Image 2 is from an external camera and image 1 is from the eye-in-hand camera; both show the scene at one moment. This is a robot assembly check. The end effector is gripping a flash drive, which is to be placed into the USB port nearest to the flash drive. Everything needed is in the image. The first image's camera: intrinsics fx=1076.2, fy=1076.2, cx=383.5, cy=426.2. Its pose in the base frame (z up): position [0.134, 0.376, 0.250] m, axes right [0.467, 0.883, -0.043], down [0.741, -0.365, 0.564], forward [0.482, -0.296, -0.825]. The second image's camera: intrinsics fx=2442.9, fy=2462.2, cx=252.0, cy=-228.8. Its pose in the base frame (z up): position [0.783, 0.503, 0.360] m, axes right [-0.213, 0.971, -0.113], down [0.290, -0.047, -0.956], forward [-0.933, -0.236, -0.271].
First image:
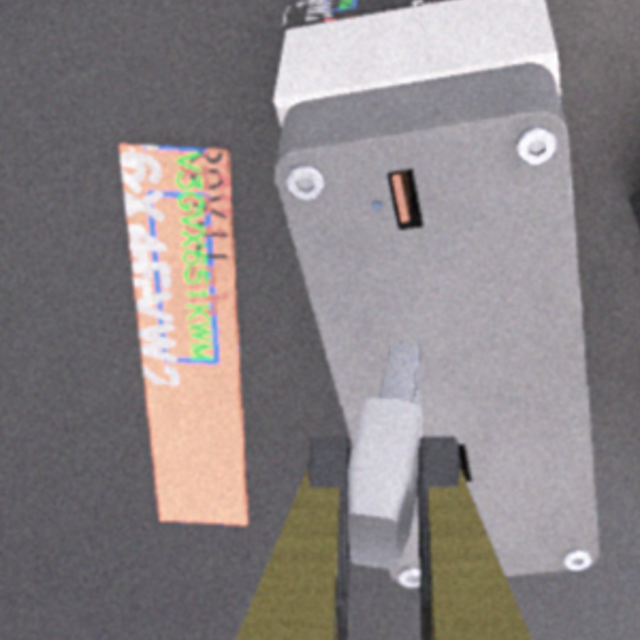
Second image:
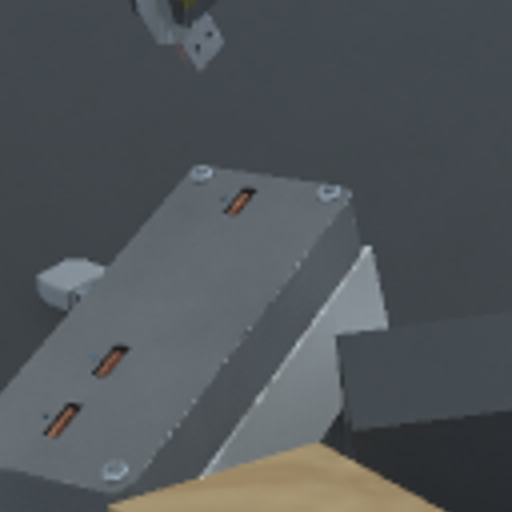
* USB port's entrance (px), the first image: (405, 200)
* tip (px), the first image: (406, 367)
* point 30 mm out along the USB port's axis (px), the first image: (406, 302)
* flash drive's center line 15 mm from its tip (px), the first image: (390, 452)
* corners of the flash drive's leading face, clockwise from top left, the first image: (390, 340), (421, 344), (420, 393), (391, 390)
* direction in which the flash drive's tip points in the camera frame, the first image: [0.16, -0.81, 0.56]
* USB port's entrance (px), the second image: (240, 201)
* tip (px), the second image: (206, 57)
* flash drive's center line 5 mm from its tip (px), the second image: (198, 43)
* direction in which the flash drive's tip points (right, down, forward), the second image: [0.43, 0.80, 0.43]
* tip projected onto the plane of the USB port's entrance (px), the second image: (240, 201)
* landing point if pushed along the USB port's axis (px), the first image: (405, 200)

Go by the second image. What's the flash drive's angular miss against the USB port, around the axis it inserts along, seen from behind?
11 degrees clockwise

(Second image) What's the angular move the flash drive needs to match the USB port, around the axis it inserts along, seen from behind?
11 degrees counterclockwise

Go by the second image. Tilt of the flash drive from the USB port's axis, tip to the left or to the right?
right

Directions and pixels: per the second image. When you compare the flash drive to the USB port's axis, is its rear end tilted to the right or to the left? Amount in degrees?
14° left
